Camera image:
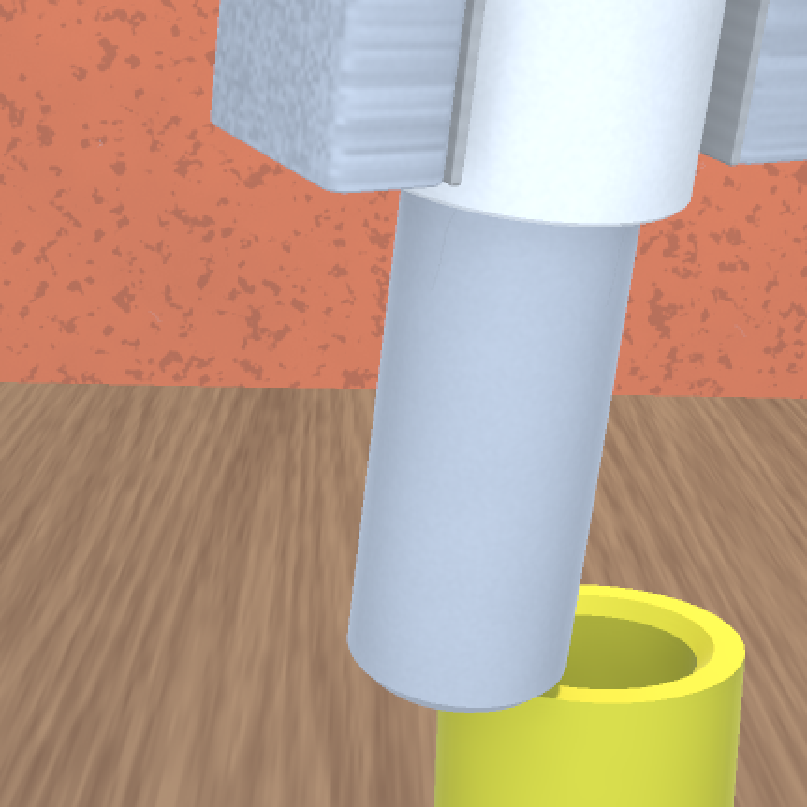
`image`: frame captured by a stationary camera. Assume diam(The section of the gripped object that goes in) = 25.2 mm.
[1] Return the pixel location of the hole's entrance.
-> (592, 639)
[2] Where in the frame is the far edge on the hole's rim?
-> (591, 600)
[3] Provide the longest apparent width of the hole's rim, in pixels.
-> 210 px
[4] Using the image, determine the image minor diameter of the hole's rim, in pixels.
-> 80 px
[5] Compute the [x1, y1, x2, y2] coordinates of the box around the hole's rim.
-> [488, 600, 697, 681]
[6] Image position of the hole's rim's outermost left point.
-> (488, 634)
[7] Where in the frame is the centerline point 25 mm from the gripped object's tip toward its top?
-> (484, 464)
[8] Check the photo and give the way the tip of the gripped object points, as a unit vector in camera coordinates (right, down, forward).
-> [-0.15, 0.93, 0.35]
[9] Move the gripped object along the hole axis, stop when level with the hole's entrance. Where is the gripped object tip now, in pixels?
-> (455, 676)
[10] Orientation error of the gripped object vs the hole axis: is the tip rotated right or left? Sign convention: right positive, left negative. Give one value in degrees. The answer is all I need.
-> -6
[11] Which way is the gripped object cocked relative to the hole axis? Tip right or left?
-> left
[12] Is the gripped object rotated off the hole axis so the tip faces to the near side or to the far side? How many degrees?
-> far side, 8°
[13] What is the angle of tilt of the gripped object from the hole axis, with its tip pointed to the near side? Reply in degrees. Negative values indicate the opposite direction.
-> -8
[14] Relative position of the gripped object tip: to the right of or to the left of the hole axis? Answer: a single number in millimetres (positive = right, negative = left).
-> -16.1
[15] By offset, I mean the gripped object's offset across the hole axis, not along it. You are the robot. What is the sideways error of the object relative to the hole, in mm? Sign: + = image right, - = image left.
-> -16.1 mm
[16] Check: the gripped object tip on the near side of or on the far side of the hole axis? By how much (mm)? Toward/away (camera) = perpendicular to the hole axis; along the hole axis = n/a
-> near side, 13.1 mm
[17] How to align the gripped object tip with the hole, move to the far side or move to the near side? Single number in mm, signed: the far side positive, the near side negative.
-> 13.1
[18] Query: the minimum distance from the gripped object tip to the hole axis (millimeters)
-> 20.7 mm
